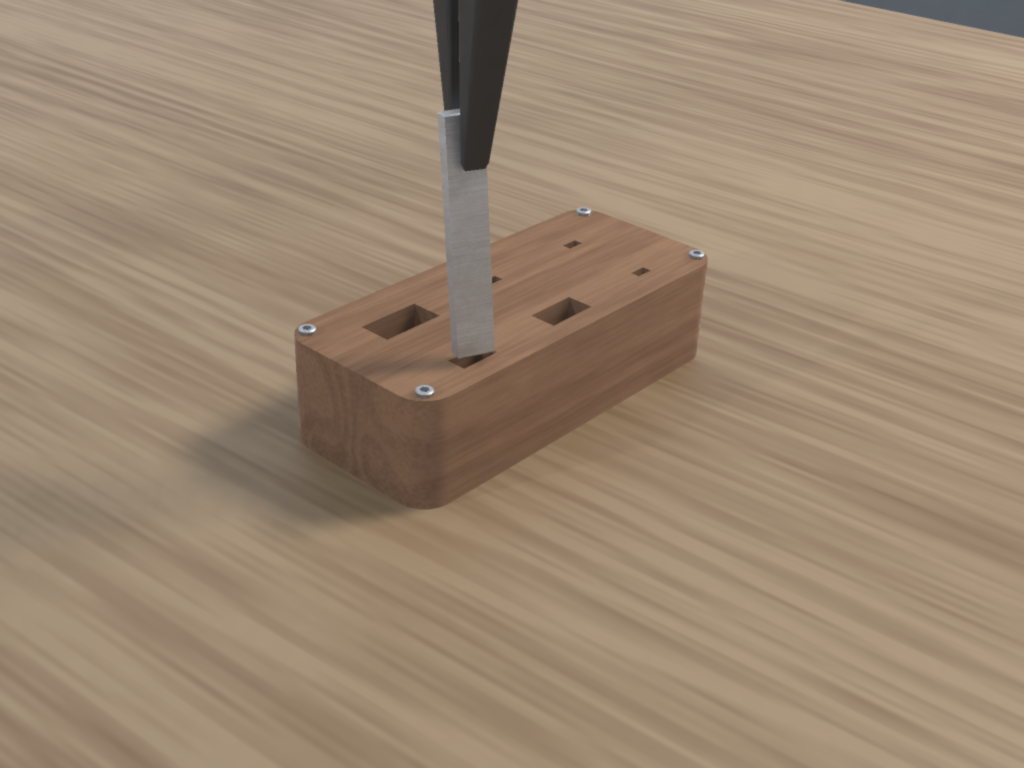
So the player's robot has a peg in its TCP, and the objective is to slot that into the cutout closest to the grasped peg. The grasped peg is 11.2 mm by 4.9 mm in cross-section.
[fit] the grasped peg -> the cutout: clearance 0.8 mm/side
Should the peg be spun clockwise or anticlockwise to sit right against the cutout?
anticlockwise
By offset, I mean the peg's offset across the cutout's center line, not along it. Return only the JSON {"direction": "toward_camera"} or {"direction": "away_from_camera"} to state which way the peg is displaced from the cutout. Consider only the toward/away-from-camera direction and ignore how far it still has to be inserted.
{"direction": "toward_camera"}
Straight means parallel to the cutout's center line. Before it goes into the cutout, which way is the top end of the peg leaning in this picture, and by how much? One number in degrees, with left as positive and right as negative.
4°
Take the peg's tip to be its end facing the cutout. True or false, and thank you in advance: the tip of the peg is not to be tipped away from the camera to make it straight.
False
